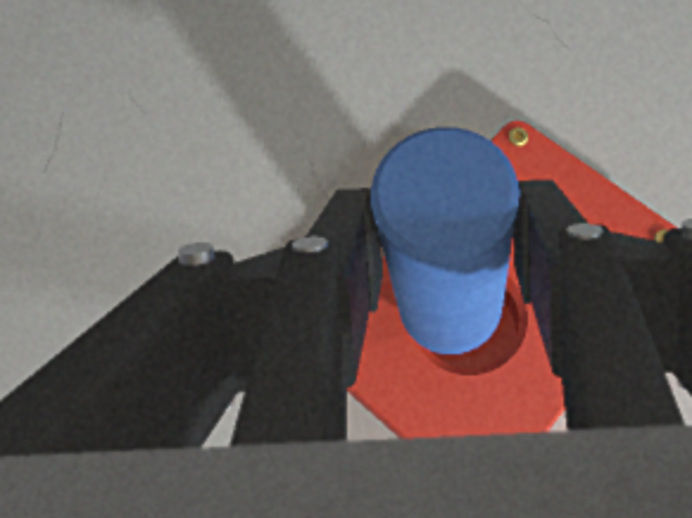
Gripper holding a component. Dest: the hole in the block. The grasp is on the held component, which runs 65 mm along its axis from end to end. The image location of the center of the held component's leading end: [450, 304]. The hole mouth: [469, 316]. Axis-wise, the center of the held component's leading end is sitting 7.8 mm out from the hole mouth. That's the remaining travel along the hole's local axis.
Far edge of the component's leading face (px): [449, 261]
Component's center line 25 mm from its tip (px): [448, 269]
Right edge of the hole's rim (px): [519, 315]
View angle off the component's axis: 16.4 deg
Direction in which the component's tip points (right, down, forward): [0.03, 0.42, 0.91]
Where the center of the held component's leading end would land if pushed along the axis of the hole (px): [450, 313]
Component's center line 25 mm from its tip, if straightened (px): [448, 269]

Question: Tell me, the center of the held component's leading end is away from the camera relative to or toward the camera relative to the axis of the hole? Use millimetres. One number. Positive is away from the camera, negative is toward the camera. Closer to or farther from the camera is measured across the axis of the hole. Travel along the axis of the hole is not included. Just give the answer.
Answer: 0.8
